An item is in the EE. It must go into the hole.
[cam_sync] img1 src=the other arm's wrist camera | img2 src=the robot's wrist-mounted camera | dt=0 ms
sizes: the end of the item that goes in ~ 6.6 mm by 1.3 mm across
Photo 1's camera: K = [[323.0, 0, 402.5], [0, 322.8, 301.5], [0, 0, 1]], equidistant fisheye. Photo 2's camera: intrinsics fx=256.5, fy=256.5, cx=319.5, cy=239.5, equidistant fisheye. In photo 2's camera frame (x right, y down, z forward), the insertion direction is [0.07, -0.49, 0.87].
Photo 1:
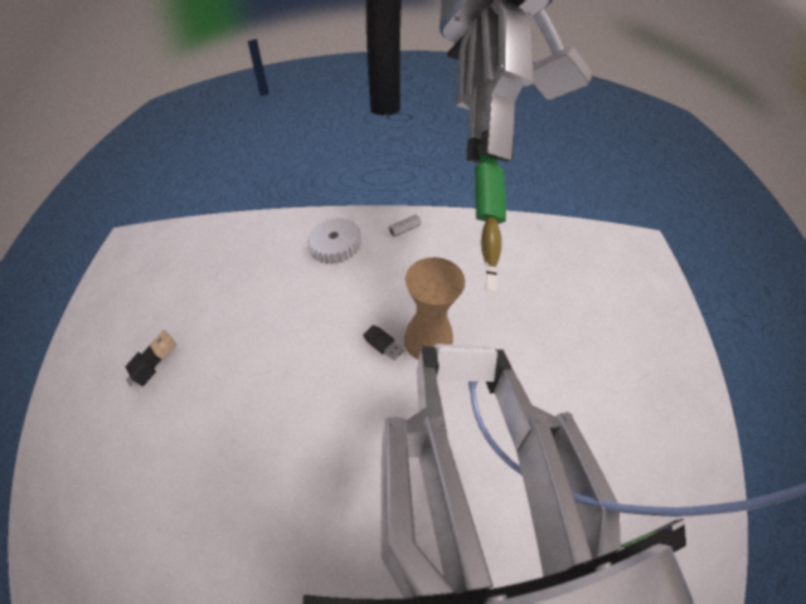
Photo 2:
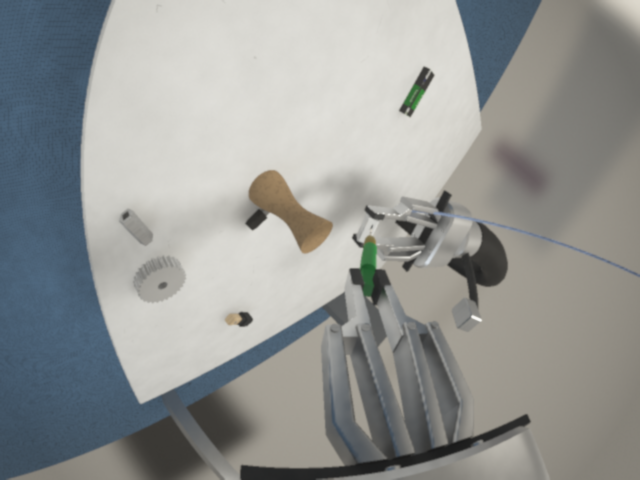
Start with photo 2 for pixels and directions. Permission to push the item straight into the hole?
No. Swing the item's rear end 7° right and 5° farther from the camera, pivoting on its leading end. Roll it 12° clockwise, as seen from its rear end. Move the item 1.7 mm right and 11.4 mm farther from the camera. Then guide it straight in.
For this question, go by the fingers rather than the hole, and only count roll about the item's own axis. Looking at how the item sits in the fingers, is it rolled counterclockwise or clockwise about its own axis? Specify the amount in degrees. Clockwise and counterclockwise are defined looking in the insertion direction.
Can't tell exactly from this view: somewhere between 21° clockwise and 19° counterclockwise. A closer look or another angle would help.
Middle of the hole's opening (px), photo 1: (476, 347)
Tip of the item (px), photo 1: (491, 290)
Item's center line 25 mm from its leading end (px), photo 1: (491, 245)
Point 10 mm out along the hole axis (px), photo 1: (478, 328)
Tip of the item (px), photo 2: (370, 231)
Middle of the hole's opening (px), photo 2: (371, 227)
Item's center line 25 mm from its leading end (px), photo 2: (369, 243)
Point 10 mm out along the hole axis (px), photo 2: (372, 231)
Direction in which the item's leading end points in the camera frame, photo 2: [0.21, -0.44, 0.87]
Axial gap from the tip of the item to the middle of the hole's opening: 29.7 mm
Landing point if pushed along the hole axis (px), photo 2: (367, 218)
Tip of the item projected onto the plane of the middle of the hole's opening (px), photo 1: (486, 345)
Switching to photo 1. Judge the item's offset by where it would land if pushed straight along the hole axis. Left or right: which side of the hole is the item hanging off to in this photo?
right
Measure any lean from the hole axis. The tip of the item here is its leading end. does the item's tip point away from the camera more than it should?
no
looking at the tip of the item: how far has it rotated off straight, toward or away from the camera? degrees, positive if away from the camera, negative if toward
-8°
